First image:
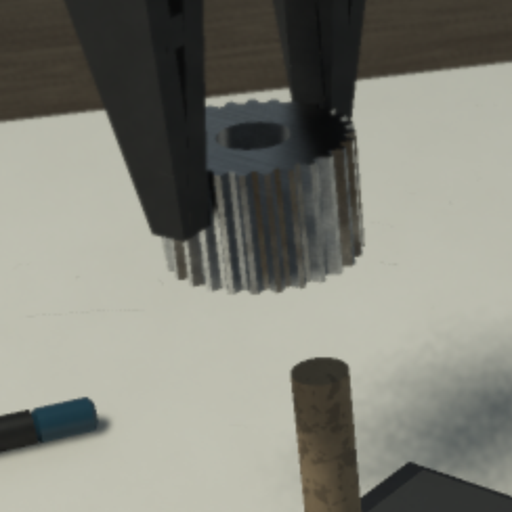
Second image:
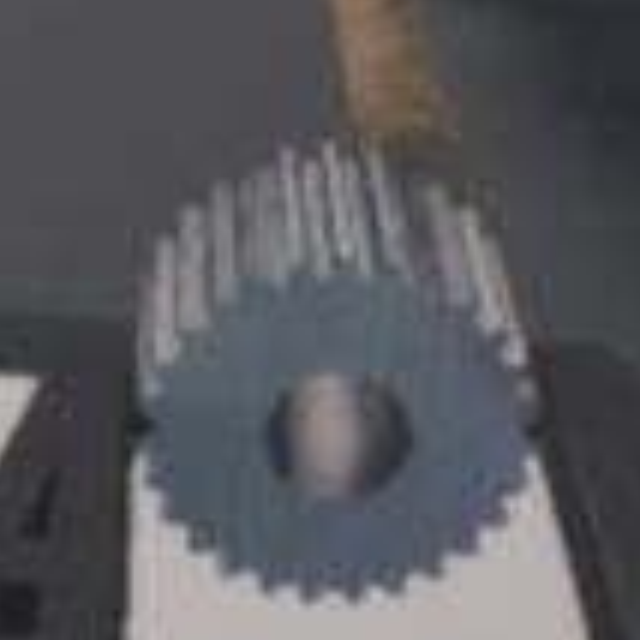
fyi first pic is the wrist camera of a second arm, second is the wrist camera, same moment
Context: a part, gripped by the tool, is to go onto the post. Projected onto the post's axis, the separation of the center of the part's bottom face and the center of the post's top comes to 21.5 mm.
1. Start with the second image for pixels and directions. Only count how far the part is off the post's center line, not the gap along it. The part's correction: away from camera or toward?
Away from the camera.
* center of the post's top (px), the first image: (319, 371)
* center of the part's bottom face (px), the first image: (265, 250)
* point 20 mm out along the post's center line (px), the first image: (307, 236)
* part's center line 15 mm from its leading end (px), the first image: (253, 138)
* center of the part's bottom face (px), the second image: (322, 309)
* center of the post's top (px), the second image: (415, 173)
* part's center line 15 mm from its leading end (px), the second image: (337, 433)
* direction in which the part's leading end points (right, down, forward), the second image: [0.00, -0.34, 0.94]
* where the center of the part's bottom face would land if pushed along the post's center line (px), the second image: (305, 169)
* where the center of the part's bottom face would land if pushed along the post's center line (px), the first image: (281, 399)
